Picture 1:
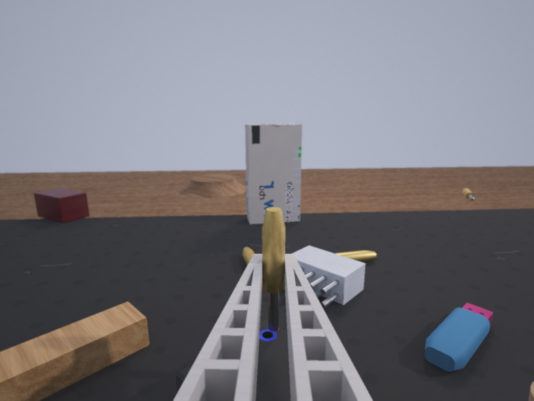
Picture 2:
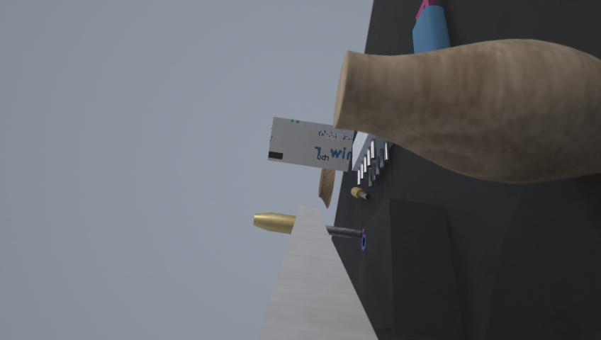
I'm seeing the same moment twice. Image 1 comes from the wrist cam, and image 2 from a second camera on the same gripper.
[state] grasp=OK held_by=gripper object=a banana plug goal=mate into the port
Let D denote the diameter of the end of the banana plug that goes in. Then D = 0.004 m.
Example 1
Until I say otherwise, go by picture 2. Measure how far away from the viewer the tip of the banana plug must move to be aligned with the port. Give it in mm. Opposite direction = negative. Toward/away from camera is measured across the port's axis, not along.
-0.5
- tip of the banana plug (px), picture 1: x=273, y=329
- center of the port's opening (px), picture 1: x=267, y=335
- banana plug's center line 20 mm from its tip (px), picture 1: x=273, y=282
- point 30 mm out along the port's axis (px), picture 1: x=267, y=262
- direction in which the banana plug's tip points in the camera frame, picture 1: [0.00, 0.97, 0.25]
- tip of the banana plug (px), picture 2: x=361, y=235
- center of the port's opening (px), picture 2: x=363, y=242
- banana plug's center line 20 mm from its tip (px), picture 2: x=317, y=228
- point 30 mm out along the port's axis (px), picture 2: x=296, y=232
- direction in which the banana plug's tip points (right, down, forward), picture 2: [0.99, 0.14, 0.00]
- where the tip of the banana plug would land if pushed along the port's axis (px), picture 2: x=364, y=235
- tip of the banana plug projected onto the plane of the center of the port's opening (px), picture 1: x=273, y=332
